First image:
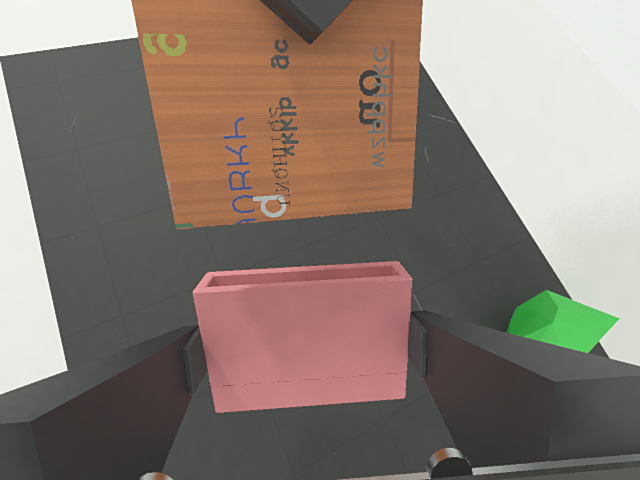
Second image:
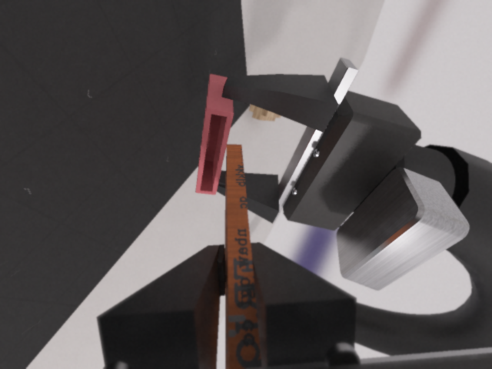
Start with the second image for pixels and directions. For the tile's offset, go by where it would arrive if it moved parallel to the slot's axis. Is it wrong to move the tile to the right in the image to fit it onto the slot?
Yes
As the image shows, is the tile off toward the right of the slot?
Yes
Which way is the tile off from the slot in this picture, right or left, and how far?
Right, 12 mm
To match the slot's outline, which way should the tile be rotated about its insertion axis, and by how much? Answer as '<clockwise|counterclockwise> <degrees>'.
clockwise 9
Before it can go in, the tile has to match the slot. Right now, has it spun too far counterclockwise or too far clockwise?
counterclockwise
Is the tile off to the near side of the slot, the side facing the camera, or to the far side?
far
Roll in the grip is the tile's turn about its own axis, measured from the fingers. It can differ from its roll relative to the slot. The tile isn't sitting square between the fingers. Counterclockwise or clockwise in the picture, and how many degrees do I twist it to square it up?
Counterclockwise, 5°
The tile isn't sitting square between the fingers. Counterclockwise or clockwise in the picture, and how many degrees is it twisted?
Clockwise, 5°
